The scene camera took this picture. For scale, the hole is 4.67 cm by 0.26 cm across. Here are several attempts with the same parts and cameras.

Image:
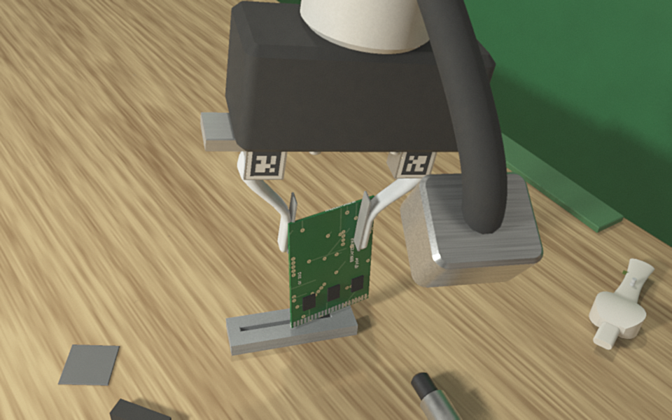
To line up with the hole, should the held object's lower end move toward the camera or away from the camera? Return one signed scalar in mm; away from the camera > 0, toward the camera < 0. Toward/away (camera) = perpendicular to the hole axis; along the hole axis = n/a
-6
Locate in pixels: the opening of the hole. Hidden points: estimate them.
[286, 321]

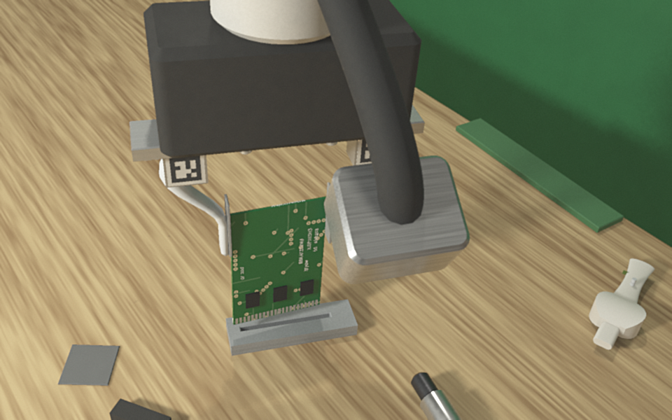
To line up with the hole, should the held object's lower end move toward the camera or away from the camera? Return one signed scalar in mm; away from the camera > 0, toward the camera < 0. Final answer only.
1
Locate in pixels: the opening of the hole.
[286, 321]

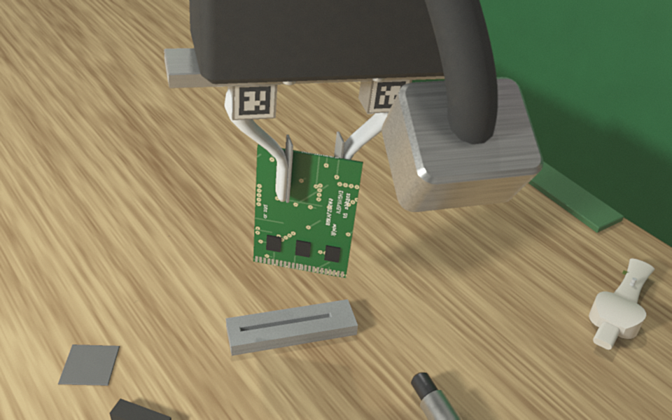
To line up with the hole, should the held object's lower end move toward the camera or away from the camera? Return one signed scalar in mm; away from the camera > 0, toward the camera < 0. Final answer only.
-2
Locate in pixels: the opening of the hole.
[286, 321]

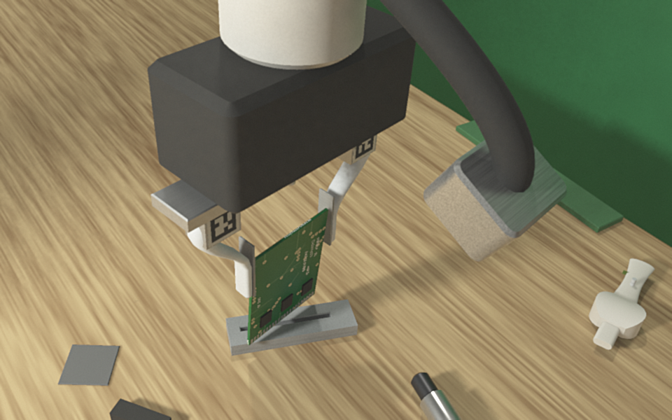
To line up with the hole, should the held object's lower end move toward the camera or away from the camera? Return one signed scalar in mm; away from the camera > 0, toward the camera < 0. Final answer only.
1
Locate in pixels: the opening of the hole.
[286, 321]

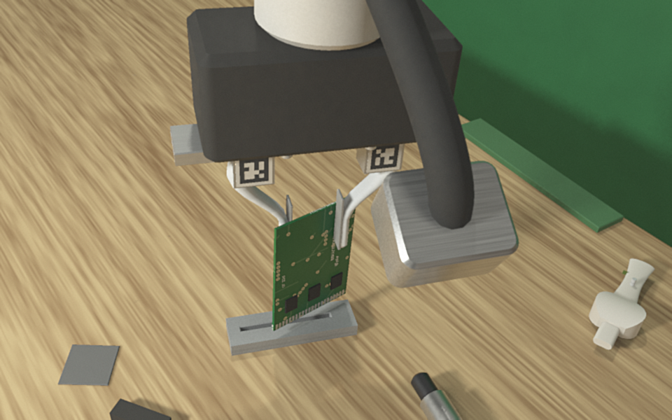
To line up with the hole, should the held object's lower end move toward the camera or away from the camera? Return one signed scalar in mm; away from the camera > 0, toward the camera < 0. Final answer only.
-3
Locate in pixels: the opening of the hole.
[286, 321]

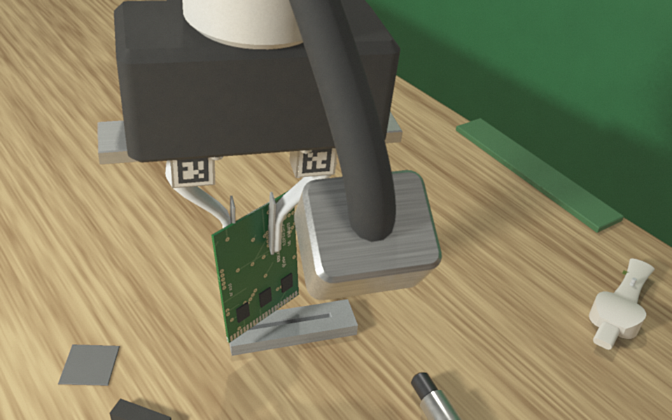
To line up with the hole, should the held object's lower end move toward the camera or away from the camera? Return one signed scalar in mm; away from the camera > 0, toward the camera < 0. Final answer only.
6
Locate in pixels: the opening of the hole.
[286, 321]

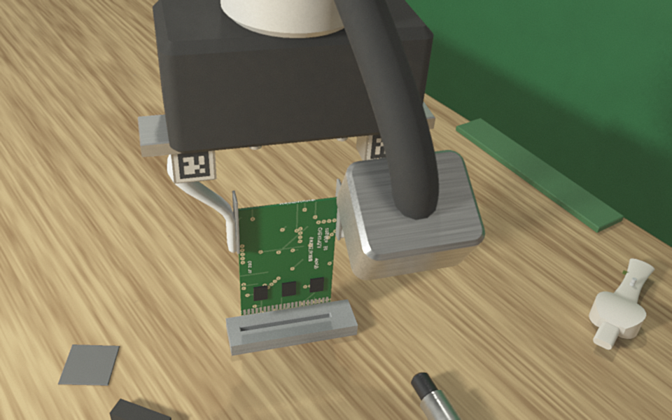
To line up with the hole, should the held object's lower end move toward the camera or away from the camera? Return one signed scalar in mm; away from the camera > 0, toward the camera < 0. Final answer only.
0
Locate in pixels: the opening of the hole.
[286, 321]

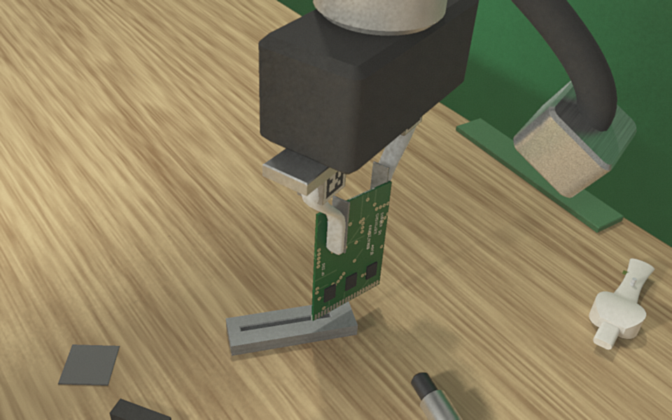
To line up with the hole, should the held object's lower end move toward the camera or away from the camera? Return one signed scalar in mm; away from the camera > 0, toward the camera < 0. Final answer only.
-11
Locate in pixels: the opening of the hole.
[286, 321]
